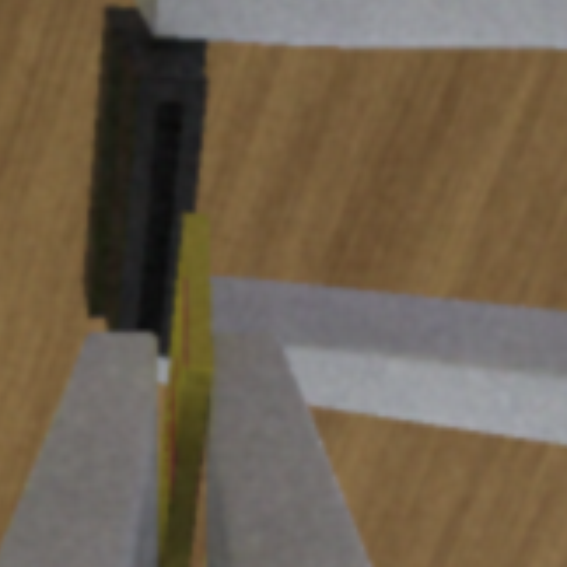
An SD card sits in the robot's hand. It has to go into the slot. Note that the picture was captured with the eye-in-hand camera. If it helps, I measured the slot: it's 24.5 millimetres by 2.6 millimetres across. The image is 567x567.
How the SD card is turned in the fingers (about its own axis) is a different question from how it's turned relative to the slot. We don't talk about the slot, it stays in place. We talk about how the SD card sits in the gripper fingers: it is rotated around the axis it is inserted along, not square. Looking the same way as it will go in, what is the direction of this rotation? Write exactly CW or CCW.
CW

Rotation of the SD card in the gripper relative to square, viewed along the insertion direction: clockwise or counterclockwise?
Clockwise

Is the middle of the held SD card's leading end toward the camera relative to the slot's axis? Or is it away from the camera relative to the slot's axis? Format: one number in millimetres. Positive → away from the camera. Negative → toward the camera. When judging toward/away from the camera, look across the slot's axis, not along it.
3.3

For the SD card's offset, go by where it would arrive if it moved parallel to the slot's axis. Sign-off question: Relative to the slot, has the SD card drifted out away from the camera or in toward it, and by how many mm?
Out away from the camera, 3.3 mm

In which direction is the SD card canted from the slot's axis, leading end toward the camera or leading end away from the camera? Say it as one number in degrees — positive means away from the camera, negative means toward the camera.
-1

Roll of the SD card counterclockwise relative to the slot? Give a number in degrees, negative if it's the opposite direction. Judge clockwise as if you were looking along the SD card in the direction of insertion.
0
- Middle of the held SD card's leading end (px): (183, 340)
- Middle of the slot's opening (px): (159, 222)
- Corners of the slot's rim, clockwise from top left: (157, 100), (184, 102), (161, 338), (135, 336)
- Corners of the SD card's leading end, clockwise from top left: (184, 211), (208, 214), (182, 460), (159, 458)
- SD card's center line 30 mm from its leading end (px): (182, 502)
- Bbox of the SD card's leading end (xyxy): [159, 211, 208, 460]
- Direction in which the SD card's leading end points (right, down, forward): [0.02, -0.45, 0.89]
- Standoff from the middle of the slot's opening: 24.4 mm
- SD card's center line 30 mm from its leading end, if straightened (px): (223, 482)
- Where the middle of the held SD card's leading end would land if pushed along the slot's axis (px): (159, 255)
